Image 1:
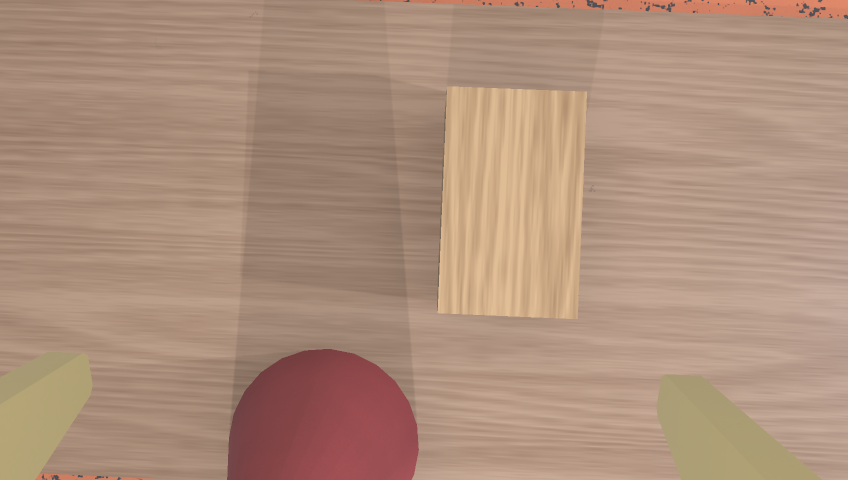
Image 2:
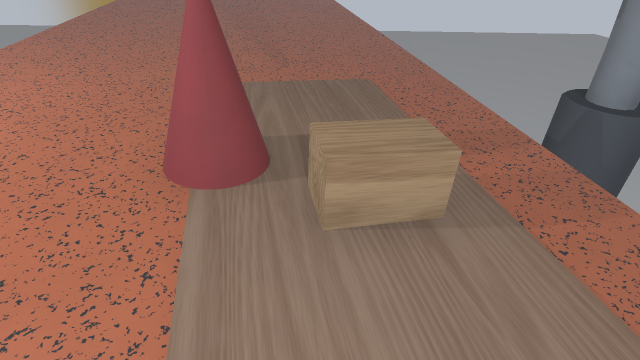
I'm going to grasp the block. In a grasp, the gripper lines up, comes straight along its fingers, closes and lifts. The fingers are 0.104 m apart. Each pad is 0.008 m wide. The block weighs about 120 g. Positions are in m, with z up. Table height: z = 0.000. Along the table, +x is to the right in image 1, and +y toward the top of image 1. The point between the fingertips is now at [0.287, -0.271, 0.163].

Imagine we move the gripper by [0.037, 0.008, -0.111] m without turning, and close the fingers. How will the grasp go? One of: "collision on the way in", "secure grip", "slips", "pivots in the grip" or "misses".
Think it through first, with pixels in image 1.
Open fingertips: [359, 286] and [657, 297]
Their height above the table: 0.052 m
Way in: clear.
Between the pads: nothing. They close 0.002 m short of it.
Answer: misses
